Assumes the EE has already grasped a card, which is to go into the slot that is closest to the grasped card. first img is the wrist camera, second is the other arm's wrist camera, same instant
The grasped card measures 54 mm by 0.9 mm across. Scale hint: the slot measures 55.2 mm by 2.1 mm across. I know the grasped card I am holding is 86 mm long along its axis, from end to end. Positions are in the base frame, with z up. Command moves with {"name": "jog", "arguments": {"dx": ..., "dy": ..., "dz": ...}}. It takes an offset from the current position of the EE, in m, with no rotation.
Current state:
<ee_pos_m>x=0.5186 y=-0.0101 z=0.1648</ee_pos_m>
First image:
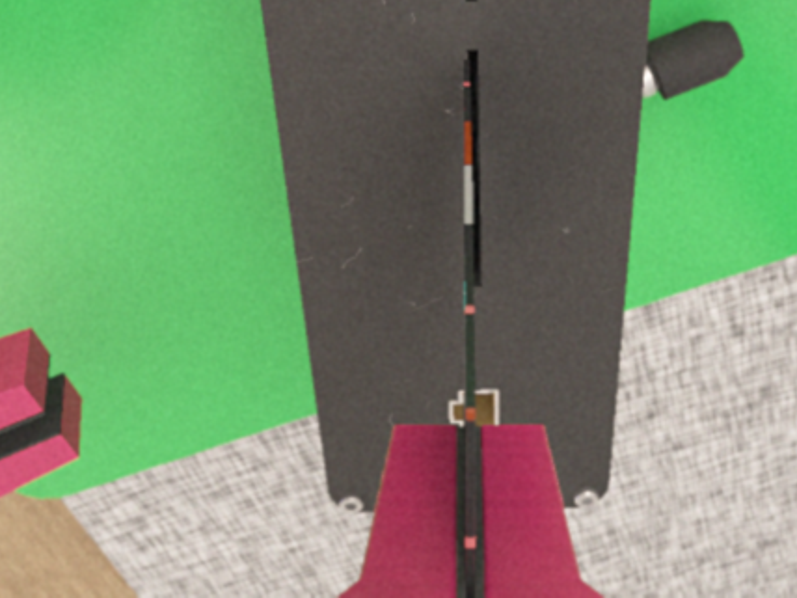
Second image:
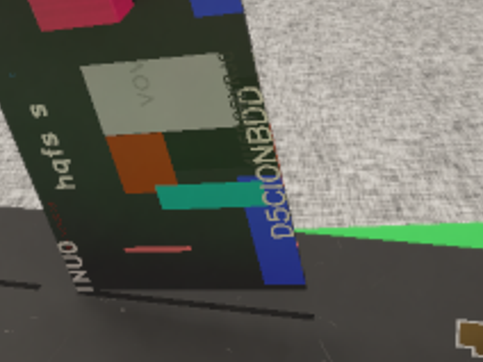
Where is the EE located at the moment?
x=0.5186 y=-0.0101 z=0.1648
